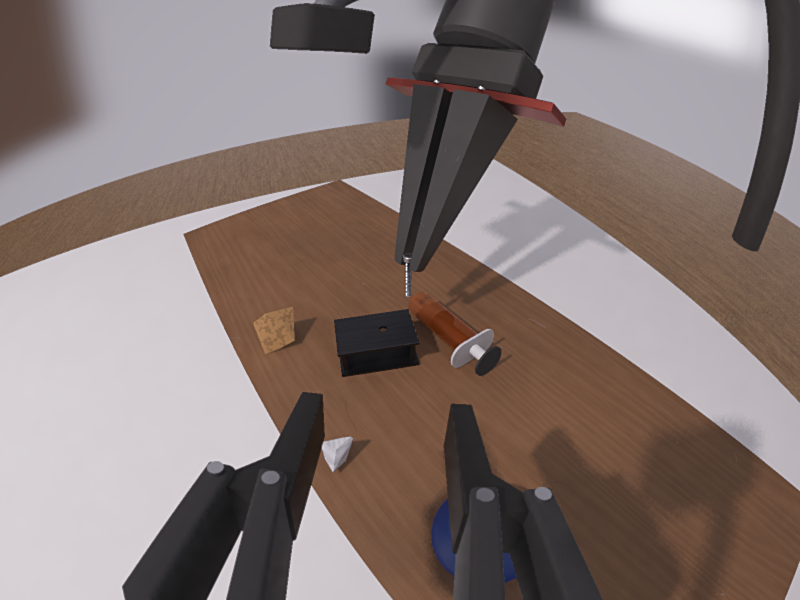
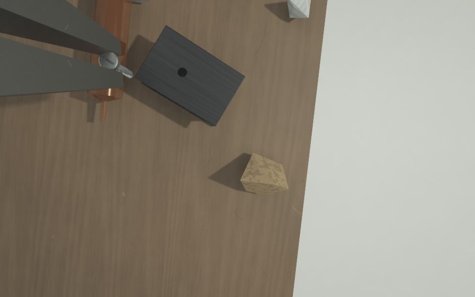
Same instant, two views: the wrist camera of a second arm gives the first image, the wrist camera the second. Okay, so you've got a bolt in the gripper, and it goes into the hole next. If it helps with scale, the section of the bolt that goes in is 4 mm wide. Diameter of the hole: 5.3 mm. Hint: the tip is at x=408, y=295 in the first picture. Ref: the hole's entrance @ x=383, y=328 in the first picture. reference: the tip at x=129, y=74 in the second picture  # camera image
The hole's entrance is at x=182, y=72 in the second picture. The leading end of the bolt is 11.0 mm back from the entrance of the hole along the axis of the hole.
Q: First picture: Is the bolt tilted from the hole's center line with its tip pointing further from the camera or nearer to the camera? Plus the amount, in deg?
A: 2 degrees nearer
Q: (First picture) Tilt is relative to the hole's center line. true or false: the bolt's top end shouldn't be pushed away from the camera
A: true
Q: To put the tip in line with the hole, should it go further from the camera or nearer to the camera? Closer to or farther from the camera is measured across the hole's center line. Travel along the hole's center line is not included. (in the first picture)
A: nearer
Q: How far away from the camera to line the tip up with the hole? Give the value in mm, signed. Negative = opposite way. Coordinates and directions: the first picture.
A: -20
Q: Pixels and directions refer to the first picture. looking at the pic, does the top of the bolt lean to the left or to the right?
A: right
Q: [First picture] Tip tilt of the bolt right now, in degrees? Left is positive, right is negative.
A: +2°
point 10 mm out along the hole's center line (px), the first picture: x=382, y=317
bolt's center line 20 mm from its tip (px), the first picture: x=408, y=270
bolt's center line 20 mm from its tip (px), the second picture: x=117, y=66
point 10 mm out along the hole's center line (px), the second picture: x=181, y=68
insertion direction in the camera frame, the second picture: [-0.16, -0.07, 0.99]
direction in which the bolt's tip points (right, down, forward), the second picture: [-0.11, -0.07, 0.99]
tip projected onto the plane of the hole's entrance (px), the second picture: x=133, y=78
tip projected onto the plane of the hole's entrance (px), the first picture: x=408, y=307
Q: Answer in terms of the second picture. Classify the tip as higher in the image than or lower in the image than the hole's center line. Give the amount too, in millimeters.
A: 4 mm lower
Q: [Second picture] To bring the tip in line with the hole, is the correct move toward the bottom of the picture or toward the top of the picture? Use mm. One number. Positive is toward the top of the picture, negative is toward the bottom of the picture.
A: 4
